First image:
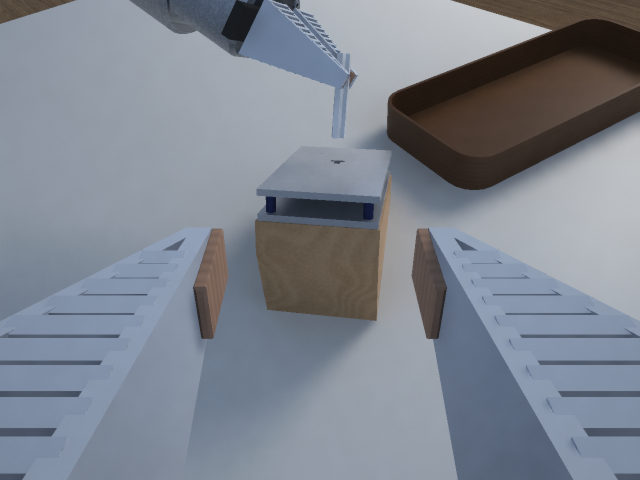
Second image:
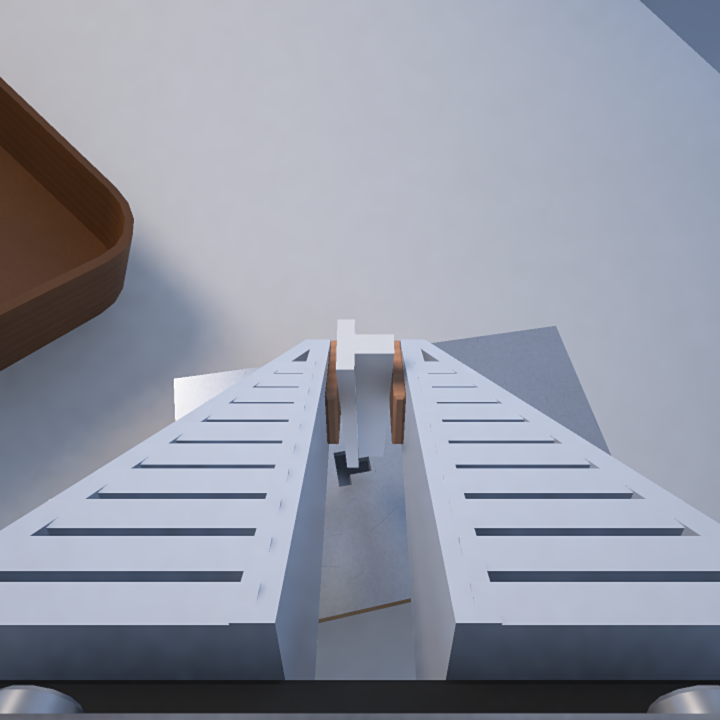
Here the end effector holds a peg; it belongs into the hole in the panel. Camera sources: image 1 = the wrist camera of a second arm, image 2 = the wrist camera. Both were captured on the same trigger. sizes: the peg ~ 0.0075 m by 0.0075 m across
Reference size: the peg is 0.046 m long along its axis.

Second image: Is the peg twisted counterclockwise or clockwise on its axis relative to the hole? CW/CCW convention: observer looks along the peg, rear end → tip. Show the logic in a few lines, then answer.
Across its tip, its midline runs from (347, 449) to (383, 449)
Matched to the hole, that would run from (347, 453) to (382, 446)
So it's rolled about 11° clockwise
=> clockwise
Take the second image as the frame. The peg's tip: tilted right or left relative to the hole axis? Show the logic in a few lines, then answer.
Tip at (365, 449)
30 mm back along its center line: (365, 391)
If it were straight, that would be at (382, 395)
The difference has a component of 17.1 px left
At about 6.32 px/mm, that's 17.1 / 6.32 = 2.7 mm
Its rear end leans asin(2.7 / 30) = 5° that way, so its tip points right
=> right
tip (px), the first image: (336, 137)
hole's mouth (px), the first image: (337, 162)
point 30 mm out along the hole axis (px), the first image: (338, 109)
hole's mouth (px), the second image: (353, 466)
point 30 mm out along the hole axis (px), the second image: (364, 424)
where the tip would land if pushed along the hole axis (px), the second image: (360, 467)
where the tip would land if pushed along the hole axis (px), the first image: (336, 162)
